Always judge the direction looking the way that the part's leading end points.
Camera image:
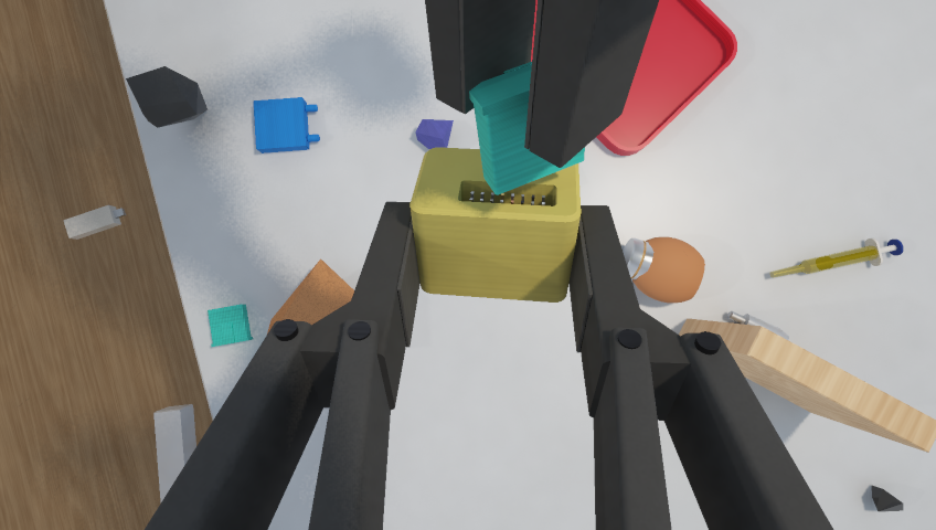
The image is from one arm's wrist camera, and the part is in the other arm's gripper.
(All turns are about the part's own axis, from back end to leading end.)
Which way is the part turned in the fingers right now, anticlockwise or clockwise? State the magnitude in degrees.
clockwise, 25°
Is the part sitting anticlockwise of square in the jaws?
no
